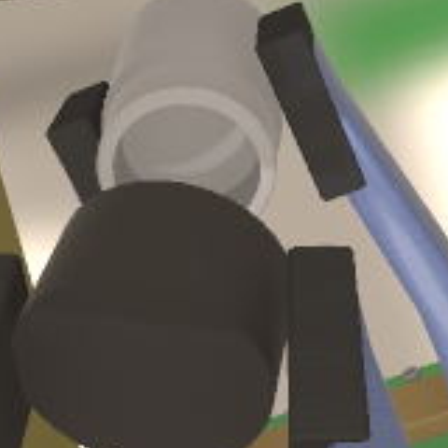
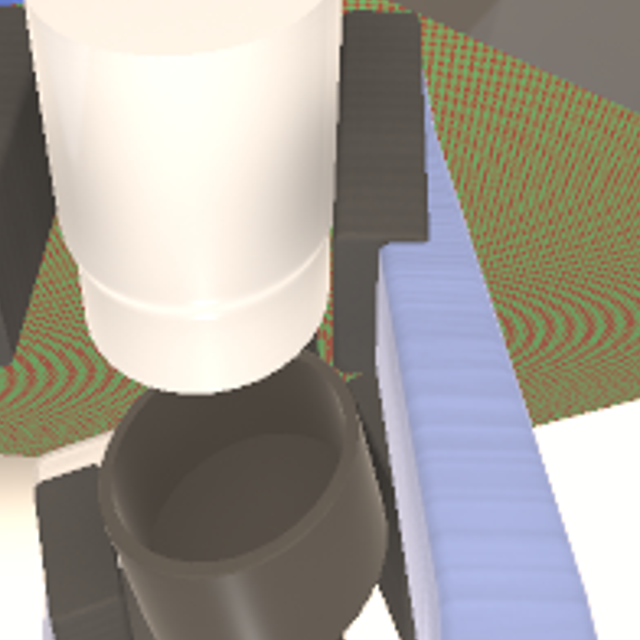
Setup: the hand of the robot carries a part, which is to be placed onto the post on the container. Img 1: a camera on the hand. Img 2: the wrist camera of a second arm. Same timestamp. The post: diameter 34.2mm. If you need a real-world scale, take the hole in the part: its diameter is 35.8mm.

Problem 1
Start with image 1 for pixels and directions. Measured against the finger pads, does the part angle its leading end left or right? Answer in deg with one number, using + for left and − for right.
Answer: -8
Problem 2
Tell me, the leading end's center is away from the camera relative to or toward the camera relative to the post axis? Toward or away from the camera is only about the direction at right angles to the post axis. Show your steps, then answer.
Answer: Image 1: leading end at (176,276), post at (186,171)
Image 2: leading end at (228,446), post at (208,291)
Let g be the gap along the axis, d the offset away from image 1's camera, and s the offset to the right in image 1
s ≈ 0.5 mm
In image 1 it looks 17.6 mm out along the axis: 0.48 g + 0.88 d = 17.6
In image 2 it looks 22.3 mm out along the axis: 0.67 g + 0.7 d + 0.27 s = 22.3
Solving: g = 28.3 mm, d = 4.5 mm
=> Away
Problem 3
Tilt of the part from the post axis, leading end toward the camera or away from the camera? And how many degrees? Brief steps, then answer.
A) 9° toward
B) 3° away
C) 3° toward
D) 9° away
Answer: Leading end at (176,276)
20 mm back along its center line: (146,364)
If it were straight, that would be at (166,352)
The difference has a component of 16.1 px away from the camera
At about 5.28 px/mm, that's 16.1 / 5.28 = 3.0 mm
Its back end leans asin(3.0 / 20) = 9° that way, so its leading end points toward the camera
=> A
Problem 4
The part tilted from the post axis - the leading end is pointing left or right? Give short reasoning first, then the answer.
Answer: Leading end at (176,276)
20 mm back along its center line: (146,364)
If it were straight, that would be at (166,352)
The difference has a component of 19.1 px left
At about 6.7 px/mm, that's 19.1 / 6.7 = 2.9 mm
Its back end leans asin(2.9 / 20) = 8° that way, so its leading end points right
=> Right
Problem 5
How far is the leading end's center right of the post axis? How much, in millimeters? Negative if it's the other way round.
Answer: 0.5
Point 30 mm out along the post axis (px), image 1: (175,258)
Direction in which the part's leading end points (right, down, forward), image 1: [0.14, -0.57, 0.81]
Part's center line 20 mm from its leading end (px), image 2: (258,533)
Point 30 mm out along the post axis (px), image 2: (219,428)
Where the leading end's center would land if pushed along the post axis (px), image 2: (219,315)
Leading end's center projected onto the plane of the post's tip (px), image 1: (186,192)
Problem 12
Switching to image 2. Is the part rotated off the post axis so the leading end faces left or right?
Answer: Left
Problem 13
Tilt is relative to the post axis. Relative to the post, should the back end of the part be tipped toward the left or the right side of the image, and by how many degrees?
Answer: Toward the left side, 11 degrees
